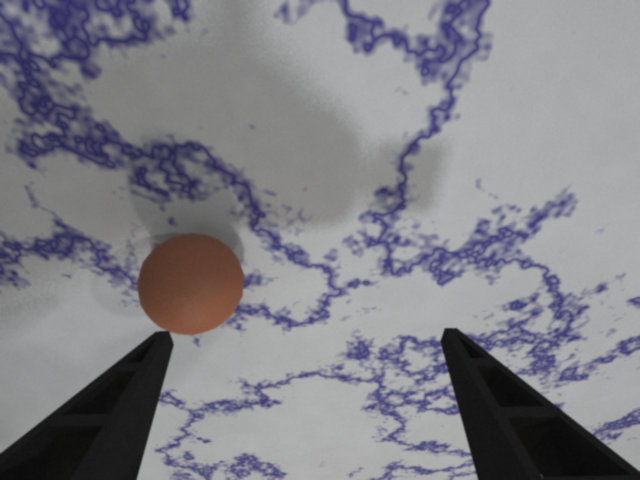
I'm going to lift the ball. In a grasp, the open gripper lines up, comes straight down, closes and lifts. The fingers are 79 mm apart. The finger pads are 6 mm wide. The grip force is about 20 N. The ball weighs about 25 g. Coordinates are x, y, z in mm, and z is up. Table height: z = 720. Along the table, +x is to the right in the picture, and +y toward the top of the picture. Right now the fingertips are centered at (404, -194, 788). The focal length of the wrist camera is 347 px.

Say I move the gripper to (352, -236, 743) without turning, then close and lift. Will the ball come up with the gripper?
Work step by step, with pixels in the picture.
Open fingertips: (111, 322) and (283, 321)
Their height above the table: 23 mm
Way in: clear.
The fingers overlap it by 7 mm from their tips.
They only catch its edge, so the first finger pushes it aside.
Answer: No
